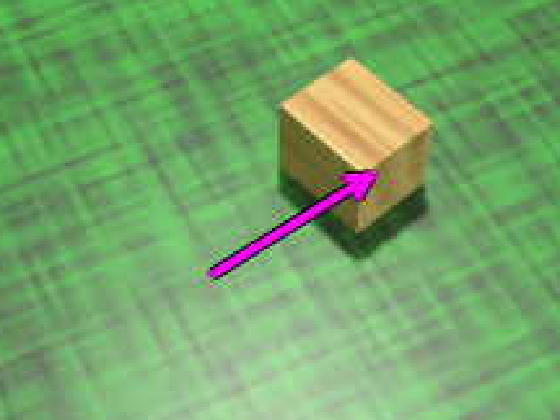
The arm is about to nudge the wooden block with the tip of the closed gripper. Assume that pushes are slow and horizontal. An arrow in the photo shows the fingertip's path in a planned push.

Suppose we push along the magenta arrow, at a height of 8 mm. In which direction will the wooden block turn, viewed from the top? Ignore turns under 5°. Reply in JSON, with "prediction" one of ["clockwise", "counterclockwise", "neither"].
{"prediction": "counterclockwise"}
